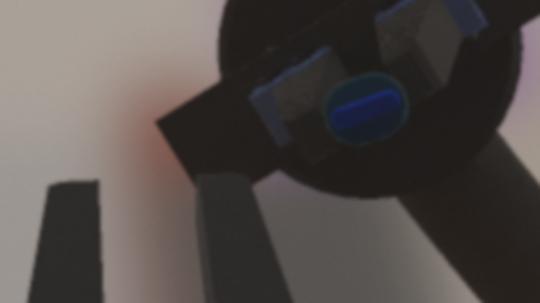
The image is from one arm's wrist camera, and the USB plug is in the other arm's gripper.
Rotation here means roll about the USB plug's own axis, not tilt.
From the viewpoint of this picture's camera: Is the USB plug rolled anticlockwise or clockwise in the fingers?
clockwise

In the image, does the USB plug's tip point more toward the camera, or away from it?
toward
